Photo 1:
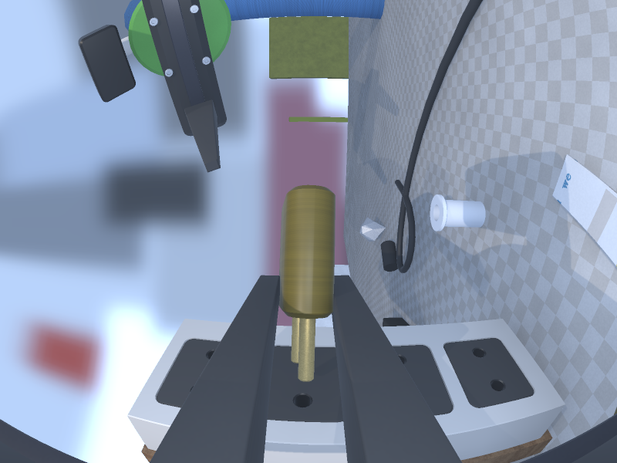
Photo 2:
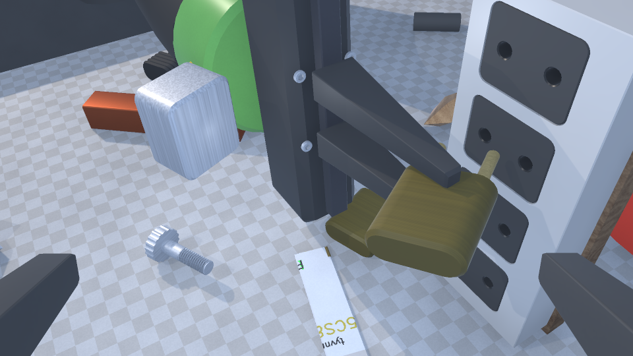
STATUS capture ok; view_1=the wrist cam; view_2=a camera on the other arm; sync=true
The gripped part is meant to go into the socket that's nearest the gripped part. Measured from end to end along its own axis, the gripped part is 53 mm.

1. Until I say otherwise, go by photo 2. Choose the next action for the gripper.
Tilt the gripped part's rear end 23° toward the top of the picture and 18° further from the camera, pivoting on its tip. Turn it 10° clockwise, as seen from its rear end. Move the gripped part 5.7 mm toward the bottom of the picture and 3.6 mm nearer to the camera. Then slide it straight in.

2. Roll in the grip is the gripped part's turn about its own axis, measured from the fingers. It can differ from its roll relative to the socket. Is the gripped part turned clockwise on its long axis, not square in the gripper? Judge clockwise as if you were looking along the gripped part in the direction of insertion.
No
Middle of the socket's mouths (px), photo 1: (304, 379)
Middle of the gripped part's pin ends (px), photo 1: (301, 370)
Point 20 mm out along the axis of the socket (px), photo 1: (303, 336)
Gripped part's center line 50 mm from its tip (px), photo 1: (306, 207)
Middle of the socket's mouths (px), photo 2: (504, 149)
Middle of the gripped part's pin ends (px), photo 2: (466, 150)
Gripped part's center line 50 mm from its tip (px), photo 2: (415, 249)
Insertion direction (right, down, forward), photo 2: [0.85, -0.39, 0.36]
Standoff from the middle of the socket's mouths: 11.7 mm
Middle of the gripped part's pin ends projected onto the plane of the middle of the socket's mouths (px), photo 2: (490, 138)
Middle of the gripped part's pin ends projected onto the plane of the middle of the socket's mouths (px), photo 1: (301, 394)

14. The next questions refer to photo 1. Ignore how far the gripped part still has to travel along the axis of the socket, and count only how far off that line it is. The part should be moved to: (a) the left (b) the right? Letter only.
b
